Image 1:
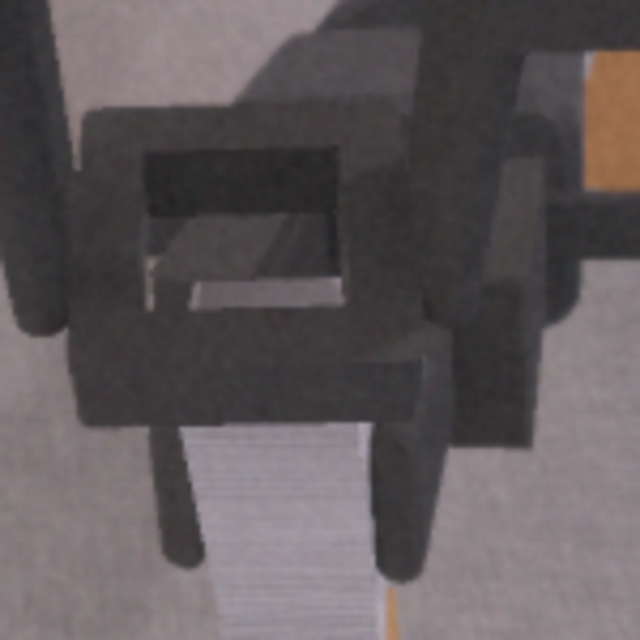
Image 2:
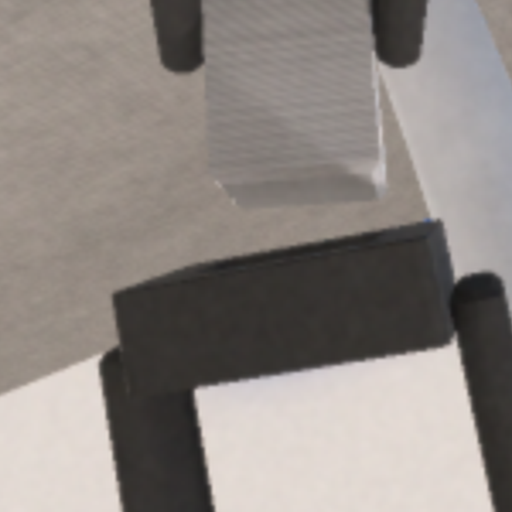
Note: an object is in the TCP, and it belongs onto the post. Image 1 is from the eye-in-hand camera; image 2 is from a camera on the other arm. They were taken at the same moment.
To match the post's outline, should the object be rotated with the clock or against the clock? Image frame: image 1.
with

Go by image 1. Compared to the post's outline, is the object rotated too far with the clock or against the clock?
against

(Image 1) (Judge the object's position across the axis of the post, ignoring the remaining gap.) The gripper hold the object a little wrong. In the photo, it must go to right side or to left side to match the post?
Right side

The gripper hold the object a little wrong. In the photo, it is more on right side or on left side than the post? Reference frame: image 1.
Left side

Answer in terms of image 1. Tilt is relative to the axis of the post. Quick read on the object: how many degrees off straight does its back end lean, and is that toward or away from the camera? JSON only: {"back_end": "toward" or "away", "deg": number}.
{"back_end": "toward", "deg": 12}

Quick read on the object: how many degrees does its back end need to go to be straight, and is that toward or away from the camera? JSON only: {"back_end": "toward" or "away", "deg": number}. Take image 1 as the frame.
{"back_end": "away", "deg": 12}

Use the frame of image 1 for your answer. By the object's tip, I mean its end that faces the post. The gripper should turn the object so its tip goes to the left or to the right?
So the tip goes to the right.
